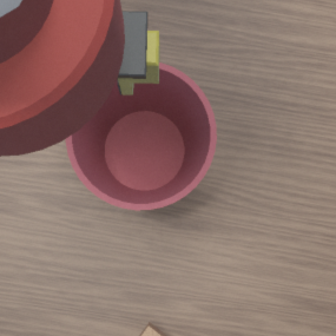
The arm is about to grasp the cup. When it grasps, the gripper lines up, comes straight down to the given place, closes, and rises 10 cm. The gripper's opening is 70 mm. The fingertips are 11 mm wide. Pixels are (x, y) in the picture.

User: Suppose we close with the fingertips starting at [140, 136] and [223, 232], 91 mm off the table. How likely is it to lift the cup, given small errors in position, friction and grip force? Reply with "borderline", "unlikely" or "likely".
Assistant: unlikely
